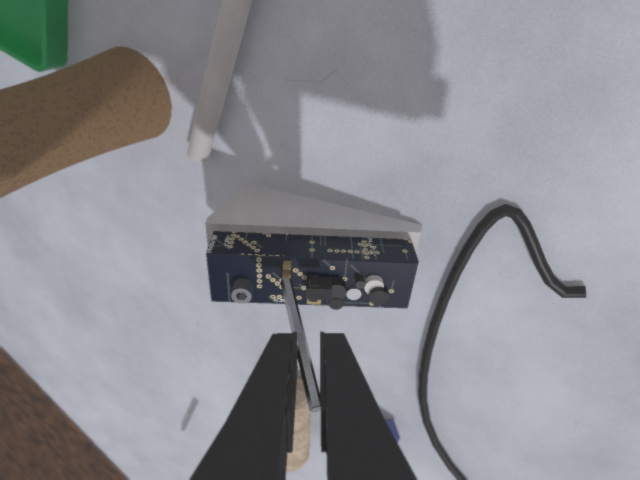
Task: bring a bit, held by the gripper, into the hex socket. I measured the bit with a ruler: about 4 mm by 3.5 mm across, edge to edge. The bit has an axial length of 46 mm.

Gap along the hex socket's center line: 2 mm
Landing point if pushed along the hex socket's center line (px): (286, 276)
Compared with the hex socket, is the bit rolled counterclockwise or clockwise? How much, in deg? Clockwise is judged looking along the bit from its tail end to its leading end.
Hard to tell from this view: probably between 5.0° clockwise and 23.0° counterclockwise. A closer look or another angle would help.
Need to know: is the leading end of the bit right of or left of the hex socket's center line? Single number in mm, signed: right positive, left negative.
+15
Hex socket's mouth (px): (241, 296)
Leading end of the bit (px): (285, 280)
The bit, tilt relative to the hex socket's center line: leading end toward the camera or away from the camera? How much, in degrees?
Toward, 8.6°
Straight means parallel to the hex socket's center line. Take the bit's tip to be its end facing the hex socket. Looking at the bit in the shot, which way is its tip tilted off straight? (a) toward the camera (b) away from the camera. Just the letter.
a
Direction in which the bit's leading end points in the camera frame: [-0.23, -0.69, 0.68]
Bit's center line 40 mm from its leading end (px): (311, 388)
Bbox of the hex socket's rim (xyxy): [235, 292, 246, 300]
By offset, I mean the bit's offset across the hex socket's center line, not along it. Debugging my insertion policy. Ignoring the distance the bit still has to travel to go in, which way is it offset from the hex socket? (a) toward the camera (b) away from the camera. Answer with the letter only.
a
